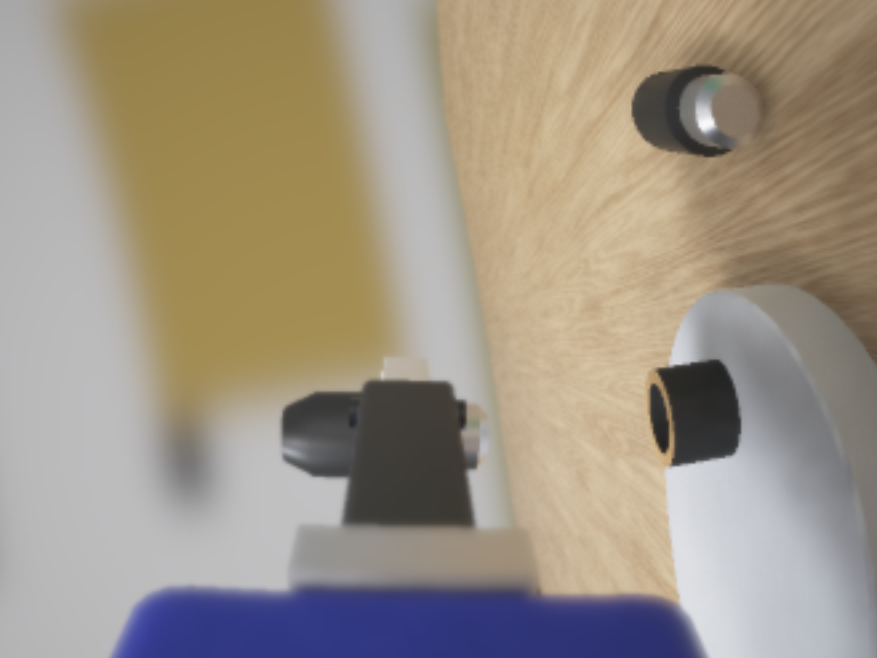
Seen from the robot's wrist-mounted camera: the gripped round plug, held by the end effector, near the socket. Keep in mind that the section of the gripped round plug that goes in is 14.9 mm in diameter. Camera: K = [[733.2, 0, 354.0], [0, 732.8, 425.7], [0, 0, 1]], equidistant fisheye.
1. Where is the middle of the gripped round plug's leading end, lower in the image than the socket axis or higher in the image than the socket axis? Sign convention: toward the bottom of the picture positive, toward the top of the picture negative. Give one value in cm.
-0.2

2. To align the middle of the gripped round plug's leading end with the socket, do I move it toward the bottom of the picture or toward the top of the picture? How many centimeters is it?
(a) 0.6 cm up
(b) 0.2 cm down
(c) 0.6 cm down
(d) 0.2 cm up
b

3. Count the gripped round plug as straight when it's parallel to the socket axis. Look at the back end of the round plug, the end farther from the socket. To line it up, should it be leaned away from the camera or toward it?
Away

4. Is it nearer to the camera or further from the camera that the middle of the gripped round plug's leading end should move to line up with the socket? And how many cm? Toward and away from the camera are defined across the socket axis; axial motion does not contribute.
Unclear from this view: somewhere between 1.7 cm nearer and 0.7 cm nearer. A closer look or another angle would help.

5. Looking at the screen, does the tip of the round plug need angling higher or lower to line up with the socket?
Higher

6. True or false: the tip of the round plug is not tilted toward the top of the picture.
True

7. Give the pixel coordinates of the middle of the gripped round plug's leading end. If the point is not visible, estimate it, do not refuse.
(486, 437)

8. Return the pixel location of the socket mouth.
(659, 418)

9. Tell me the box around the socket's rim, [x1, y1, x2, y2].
[648, 383, 669, 454]

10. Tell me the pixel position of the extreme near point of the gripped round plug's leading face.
(488, 436)

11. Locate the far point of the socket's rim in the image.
(650, 419)

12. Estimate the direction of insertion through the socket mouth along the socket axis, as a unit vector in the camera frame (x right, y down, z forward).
[0.98, -0.16, -0.15]

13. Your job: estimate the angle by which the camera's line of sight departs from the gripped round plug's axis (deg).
83.3

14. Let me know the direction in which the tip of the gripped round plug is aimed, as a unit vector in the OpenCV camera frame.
[1.00, 0.02, -0.06]

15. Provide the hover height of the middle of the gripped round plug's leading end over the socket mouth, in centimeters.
3.8

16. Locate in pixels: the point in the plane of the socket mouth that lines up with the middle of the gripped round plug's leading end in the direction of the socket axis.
(646, 411)

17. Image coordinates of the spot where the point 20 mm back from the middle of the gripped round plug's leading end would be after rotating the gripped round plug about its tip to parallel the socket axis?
(399, 450)

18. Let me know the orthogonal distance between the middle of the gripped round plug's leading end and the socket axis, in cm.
1.0

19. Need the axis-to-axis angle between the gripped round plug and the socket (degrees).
11.2
